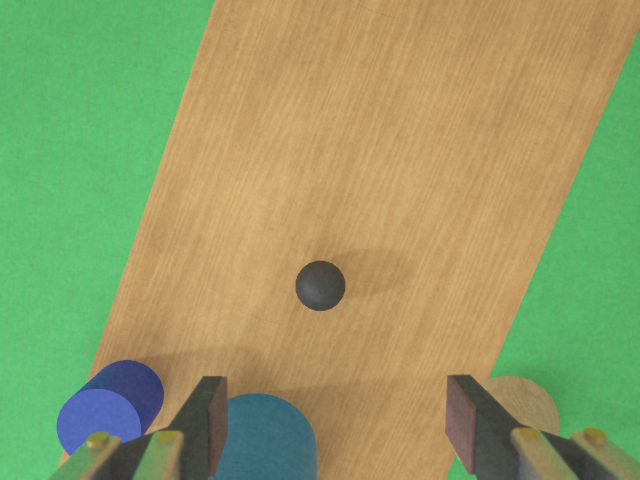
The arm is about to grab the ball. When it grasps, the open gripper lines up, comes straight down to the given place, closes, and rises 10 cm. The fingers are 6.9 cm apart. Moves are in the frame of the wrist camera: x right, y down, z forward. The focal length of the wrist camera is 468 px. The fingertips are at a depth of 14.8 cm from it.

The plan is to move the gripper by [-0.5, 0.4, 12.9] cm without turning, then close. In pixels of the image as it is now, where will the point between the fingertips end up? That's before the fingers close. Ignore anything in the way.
[320, 335]

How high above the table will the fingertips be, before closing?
2.3 cm

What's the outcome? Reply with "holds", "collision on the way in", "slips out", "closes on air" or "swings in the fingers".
closes on air
